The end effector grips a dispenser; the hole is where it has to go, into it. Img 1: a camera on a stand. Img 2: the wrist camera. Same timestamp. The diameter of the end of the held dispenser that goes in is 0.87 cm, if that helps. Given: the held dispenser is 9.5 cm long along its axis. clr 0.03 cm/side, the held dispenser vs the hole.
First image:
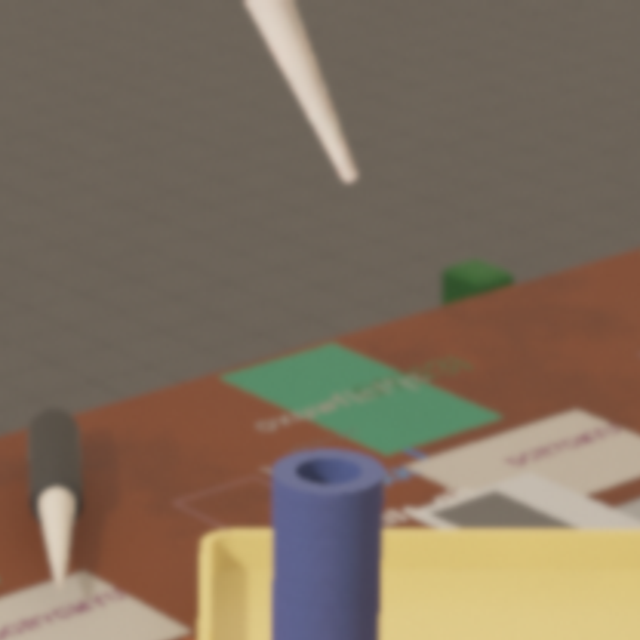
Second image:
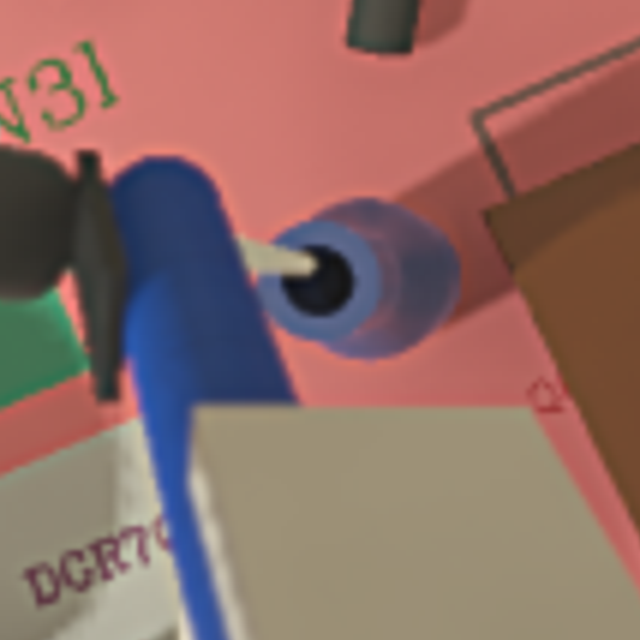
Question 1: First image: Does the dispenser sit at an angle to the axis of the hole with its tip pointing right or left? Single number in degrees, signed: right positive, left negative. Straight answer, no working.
25

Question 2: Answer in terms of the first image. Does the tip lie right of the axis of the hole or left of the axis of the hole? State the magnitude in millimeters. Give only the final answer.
2.3 mm right

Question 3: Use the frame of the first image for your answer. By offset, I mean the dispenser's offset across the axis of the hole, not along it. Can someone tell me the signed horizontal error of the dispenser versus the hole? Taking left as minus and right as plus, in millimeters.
+2.3 mm

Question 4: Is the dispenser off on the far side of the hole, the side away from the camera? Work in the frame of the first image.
Yes
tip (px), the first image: [351, 178]
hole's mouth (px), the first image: [328, 471]
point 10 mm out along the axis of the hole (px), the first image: [329, 403]
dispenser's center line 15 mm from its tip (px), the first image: [304, 76]
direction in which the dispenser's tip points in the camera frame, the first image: [0.43, 0.77, 0.47]
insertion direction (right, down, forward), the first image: [0.01, 0.85, 0.52]
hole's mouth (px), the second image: [318, 281]
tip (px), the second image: [307, 264]
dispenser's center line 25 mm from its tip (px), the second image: [174, 245]
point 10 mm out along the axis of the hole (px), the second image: [310, 281]
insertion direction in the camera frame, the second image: [0.31, 0.08, 0.95]
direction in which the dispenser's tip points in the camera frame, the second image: [0.67, 0.13, 0.73]
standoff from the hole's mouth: 40.5 mm
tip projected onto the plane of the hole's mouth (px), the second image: [340, 265]
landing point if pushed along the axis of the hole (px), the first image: [345, 464]

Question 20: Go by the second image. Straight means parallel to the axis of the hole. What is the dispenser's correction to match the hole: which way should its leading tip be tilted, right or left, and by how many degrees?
Left, 25 degrees

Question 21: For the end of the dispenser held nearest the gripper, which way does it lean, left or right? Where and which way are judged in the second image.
left
